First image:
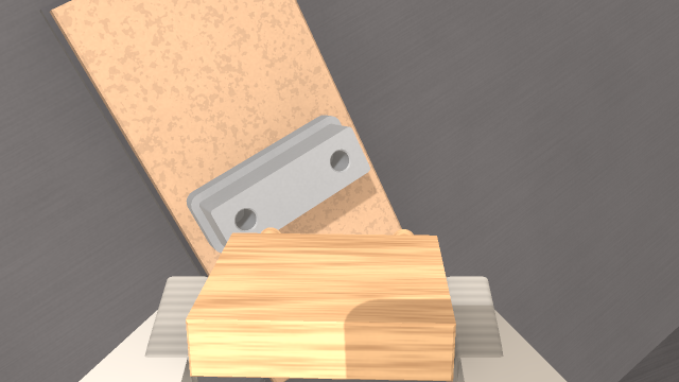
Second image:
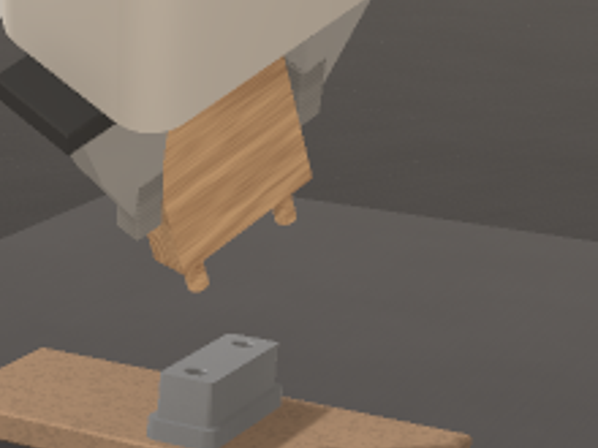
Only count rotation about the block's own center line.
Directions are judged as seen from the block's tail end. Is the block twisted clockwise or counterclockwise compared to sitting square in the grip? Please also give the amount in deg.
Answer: 0°
